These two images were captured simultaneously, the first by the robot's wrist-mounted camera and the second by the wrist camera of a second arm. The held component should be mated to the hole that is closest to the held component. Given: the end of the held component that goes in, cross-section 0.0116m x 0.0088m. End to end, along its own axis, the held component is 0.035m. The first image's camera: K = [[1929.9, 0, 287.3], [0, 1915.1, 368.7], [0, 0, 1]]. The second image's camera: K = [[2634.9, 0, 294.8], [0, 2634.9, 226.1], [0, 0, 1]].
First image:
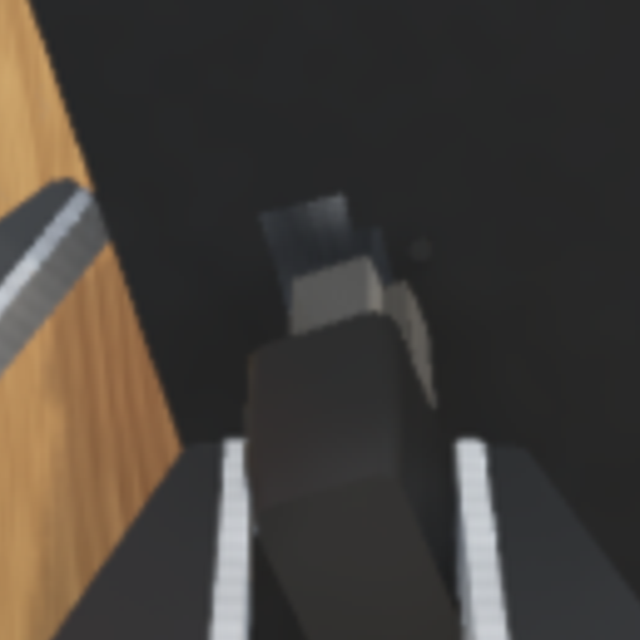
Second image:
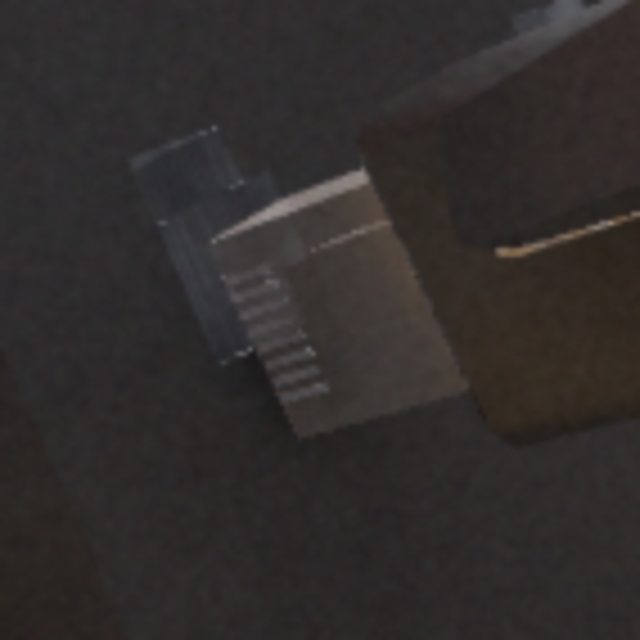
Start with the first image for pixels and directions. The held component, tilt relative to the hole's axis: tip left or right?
Left
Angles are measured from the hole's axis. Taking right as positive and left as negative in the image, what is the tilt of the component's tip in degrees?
-3°
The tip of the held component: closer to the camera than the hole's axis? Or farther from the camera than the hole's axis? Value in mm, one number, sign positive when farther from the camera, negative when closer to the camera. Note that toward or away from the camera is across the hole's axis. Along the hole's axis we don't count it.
+4
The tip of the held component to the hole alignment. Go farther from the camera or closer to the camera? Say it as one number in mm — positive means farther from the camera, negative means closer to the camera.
-4
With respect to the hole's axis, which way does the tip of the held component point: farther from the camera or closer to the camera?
Closer
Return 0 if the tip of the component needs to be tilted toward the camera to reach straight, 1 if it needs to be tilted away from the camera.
1
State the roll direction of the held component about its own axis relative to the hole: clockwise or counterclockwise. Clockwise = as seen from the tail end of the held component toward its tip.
Counterclockwise
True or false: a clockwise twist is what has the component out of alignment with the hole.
False
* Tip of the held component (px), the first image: (354, 323)
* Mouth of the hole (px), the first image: (319, 269)
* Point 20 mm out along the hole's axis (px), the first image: (304, 385)
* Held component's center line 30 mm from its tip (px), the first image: (360, 536)
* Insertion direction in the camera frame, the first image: [0.07, -0.47, 0.88]
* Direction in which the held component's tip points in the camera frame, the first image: [0.02, -0.52, 0.85]
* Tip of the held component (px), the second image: (285, 319)
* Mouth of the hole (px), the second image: (218, 242)
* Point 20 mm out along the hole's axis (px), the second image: (466, 123)
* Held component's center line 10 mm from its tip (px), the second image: (415, 276)
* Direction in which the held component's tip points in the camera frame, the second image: [-0.67, 0.25, 0.70]
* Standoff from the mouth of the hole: 1 mm
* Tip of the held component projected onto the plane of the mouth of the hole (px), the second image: (278, 322)
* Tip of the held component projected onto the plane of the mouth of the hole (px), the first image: (354, 320)
